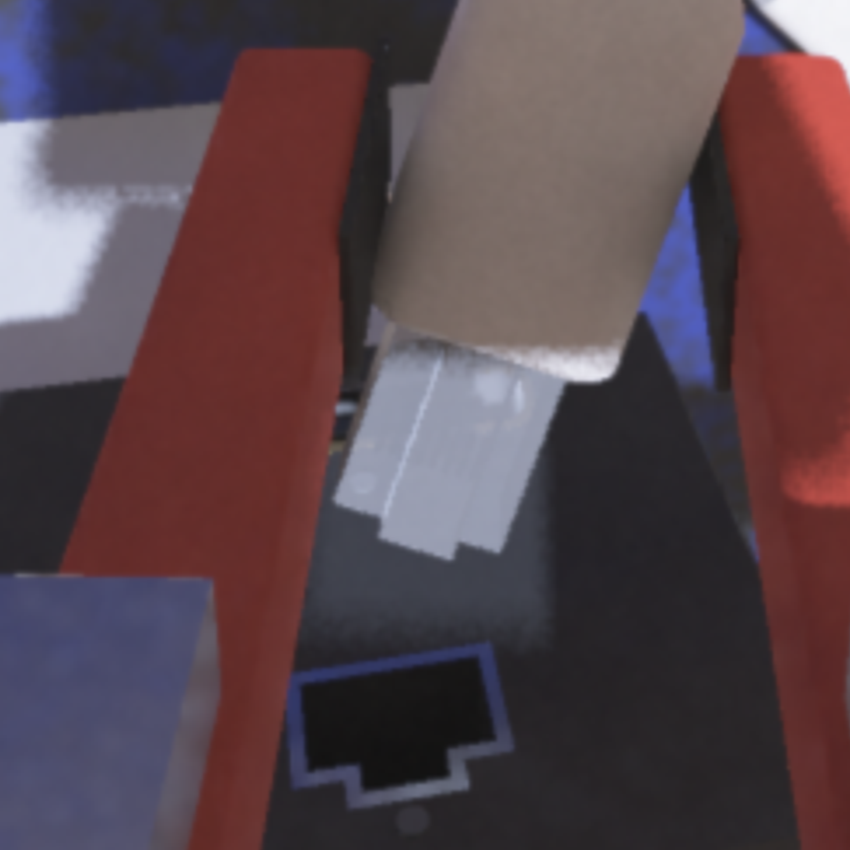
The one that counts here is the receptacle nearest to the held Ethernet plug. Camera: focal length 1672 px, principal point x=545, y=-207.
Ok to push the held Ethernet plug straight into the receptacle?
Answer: Not yet. Tilt the held Ethernet plug's rear end 20° left and 4° towards the camera, pivoting on its tip. Turn it 12° counterclockwise, as seen from its rear end. Shift the held Ethernet plug 2.0 mm left and 6.7 mm towards the camera. Then slide it straight in.
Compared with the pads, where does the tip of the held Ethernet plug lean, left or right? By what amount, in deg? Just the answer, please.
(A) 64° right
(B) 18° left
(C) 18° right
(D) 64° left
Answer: B
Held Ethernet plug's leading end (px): x=418, y=500
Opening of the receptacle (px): x=396, y=712
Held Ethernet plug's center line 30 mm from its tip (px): x=564, y=105
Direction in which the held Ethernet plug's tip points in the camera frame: [-0.33, 0.93, 0.17]
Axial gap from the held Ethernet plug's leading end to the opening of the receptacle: 11.1 mm
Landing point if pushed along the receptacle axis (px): x=422, y=632
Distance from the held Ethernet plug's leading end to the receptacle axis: 6.9 mm
